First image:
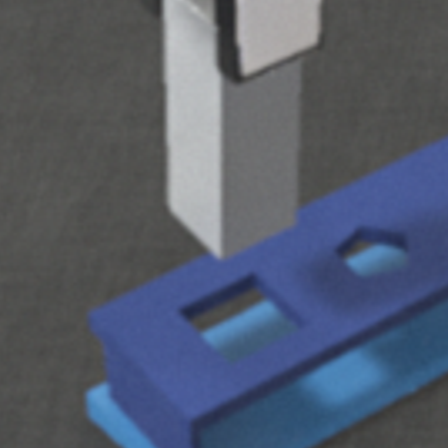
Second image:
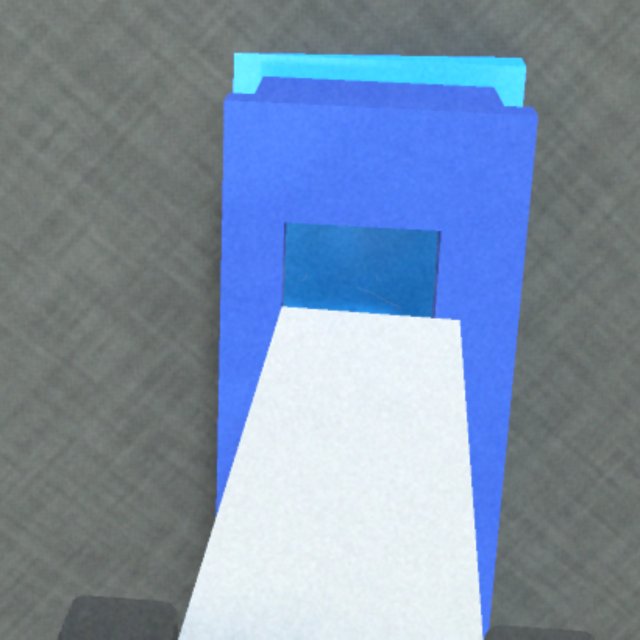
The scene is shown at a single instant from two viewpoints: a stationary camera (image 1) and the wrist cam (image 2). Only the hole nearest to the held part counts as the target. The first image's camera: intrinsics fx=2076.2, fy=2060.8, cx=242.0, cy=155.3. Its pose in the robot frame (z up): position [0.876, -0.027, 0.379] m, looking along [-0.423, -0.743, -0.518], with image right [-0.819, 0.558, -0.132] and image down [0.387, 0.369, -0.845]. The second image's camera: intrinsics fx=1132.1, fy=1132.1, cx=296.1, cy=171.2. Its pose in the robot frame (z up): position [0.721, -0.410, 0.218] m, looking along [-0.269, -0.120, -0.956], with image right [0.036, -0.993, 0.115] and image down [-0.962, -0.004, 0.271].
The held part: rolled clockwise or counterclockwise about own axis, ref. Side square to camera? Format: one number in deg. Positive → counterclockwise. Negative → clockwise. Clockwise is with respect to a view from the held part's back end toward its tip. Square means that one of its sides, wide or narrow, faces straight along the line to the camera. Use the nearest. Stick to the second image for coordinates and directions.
3
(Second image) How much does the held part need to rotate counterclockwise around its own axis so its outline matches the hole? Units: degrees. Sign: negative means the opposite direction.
0
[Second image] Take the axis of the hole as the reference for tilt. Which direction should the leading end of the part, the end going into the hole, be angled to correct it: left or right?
left
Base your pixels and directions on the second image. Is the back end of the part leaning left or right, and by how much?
Left, 3°
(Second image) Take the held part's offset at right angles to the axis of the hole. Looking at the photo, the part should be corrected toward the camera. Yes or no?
No
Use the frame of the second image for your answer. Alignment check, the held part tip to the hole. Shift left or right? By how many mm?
1 mm left
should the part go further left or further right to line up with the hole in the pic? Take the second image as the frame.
further left
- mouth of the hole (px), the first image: (243, 316)
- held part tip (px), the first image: (232, 217)
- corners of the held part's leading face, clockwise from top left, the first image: (169, 209), (243, 175), (296, 225), (221, 261)
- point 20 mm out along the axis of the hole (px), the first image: (240, 265)
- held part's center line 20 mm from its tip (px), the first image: (232, 162)
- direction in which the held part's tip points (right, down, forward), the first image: [0.00, 0.75, 0.67]
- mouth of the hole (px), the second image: (358, 299)
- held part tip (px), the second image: (365, 392)
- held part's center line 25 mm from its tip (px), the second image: (355, 488)
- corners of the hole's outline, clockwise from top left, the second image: (284, 222), (441, 230), (430, 375), (279, 365)
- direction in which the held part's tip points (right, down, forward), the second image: [0.11, -0.27, 0.96]
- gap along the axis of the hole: 37 mm
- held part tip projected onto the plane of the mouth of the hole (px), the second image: (366, 294)
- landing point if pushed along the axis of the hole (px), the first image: (237, 315)
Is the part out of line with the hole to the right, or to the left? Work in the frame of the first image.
left
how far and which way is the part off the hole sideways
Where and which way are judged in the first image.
2 mm left
